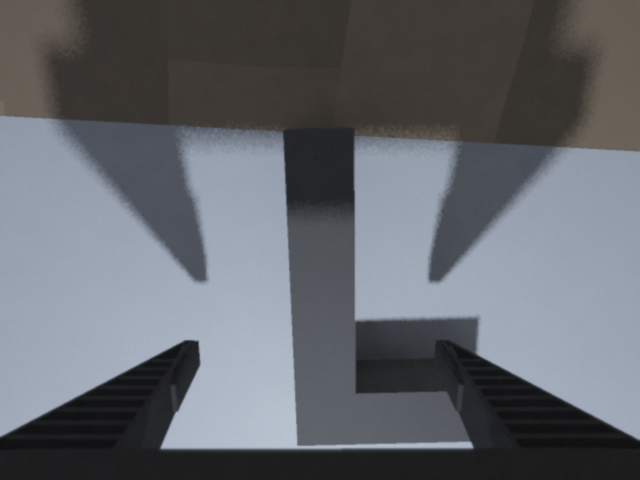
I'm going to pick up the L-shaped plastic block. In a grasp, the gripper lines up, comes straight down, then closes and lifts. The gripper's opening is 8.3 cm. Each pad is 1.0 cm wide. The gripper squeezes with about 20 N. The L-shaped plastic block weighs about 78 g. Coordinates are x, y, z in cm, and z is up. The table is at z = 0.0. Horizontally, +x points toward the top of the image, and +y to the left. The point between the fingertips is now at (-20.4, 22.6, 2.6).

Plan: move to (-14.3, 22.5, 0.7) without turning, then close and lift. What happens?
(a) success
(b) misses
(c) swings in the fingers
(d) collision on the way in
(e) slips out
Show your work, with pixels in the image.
Open fingertips: (206, 173) and (437, 173)
Their height above the table: 0.7 cm
Way in: clear.
The fingers overlap it by 1.7 cm from their tips.
Width at the pads: 2.2 cm
Once gripped, the pads press on it head-on.
Weight: about 78 g
Center of mass: (350, 324), 5.8 cm horizontally from the middle of where it's gripped
The pads can hold that.
Answer: a

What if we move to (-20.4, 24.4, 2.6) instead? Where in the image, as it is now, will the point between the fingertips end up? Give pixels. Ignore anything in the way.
(267, 352)

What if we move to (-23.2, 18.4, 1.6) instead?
(425, 404)

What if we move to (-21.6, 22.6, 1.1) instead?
(317, 360)

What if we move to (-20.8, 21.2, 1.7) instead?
(355, 349)
